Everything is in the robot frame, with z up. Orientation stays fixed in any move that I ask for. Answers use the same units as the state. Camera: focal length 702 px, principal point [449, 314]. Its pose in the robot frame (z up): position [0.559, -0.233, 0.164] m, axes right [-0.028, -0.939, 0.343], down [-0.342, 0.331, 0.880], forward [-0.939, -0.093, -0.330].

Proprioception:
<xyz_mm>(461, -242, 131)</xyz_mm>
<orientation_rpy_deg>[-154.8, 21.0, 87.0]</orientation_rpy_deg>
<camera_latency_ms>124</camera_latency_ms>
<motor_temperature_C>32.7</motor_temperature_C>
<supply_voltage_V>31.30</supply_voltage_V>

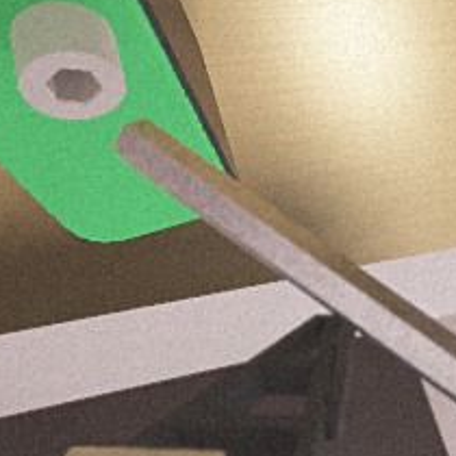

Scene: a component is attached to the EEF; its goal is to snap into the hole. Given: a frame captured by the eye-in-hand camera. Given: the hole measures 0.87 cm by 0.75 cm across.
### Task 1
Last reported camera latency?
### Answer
124 ms
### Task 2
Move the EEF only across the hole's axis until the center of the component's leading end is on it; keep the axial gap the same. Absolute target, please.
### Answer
(461, -235, 131)
